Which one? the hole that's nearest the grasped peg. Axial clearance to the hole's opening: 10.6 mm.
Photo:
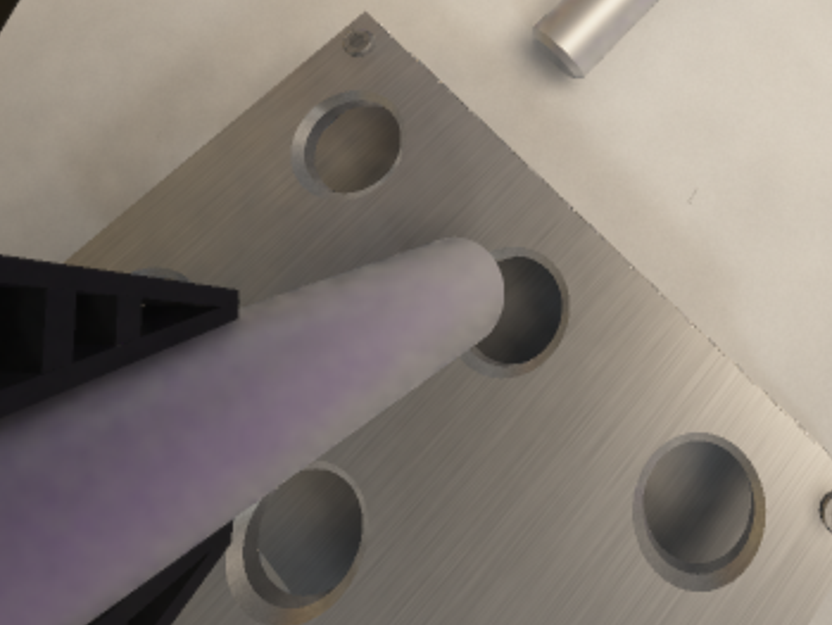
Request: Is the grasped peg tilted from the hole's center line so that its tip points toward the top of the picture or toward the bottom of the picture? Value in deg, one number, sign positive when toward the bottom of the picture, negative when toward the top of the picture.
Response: -14.3

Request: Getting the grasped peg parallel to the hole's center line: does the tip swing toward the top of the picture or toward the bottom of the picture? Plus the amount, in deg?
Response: Down, 14.3°

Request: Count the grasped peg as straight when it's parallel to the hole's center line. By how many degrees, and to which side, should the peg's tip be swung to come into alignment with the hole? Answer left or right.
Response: 12.6 degrees, left

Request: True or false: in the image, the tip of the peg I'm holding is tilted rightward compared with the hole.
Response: True

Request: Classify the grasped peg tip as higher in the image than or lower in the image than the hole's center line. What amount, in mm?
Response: Higher, 3.9 mm

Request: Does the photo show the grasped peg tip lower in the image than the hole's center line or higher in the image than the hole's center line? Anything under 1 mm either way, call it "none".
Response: Higher

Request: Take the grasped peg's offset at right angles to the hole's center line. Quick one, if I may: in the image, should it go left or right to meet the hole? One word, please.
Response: right

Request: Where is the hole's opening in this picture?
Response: [508, 310]

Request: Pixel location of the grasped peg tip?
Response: [460, 288]

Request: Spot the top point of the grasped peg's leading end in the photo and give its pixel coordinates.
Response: [459, 245]

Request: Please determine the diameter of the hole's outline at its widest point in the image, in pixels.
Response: 115 px

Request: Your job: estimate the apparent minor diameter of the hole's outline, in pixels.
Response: 102 px

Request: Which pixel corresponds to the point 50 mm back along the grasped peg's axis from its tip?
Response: [140, 454]

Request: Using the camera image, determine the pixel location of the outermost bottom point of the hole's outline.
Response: [503, 368]

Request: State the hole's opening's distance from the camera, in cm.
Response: 12.1 cm

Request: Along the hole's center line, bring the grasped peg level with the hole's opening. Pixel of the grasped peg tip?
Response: [478, 287]
